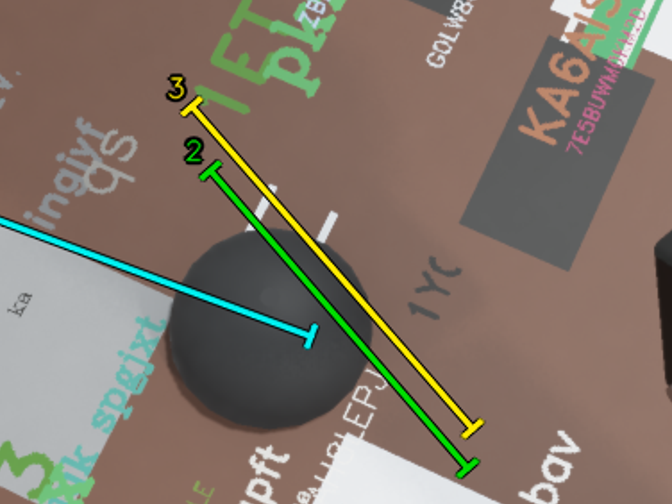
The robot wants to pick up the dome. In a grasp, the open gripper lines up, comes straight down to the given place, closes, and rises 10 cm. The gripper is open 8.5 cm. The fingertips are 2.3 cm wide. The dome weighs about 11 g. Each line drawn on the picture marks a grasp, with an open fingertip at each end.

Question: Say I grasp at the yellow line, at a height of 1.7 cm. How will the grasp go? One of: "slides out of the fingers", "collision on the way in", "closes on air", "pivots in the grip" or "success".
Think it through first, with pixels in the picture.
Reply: Open fingertips: (191, 106) and (472, 428)
Way in: clear.
The fingers overlap it by 0.4 cm from their tips.
They meet a corner or a slope.
That's too steep for friction to hold.
Answer: slides out of the fingers
